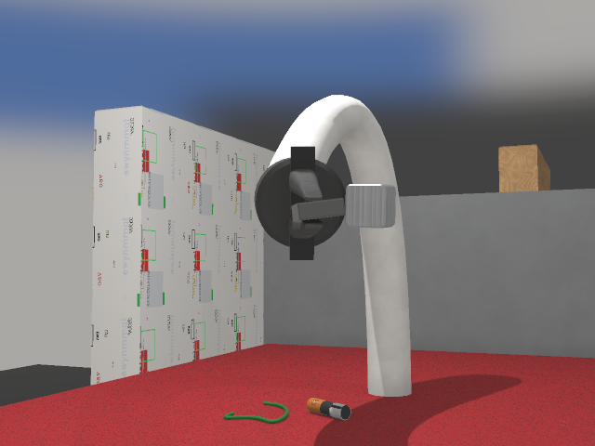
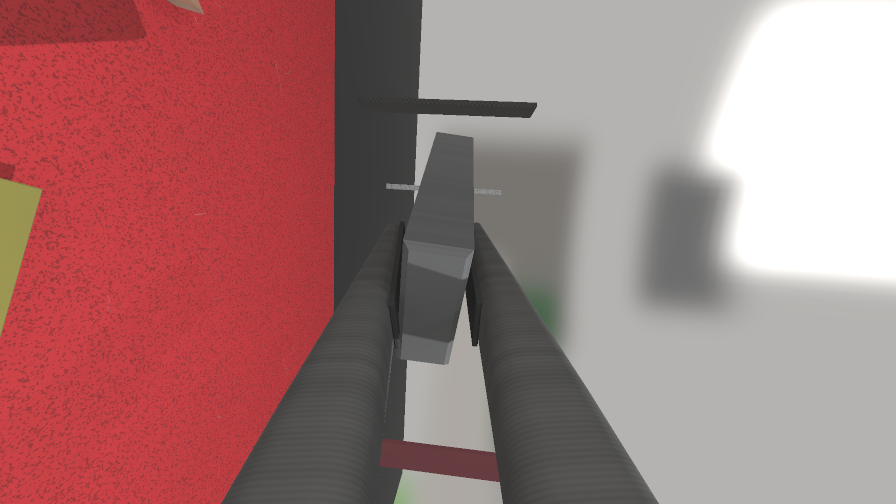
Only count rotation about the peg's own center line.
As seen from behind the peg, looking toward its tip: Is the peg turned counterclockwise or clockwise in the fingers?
clockwise

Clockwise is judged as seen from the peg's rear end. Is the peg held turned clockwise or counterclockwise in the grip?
clockwise
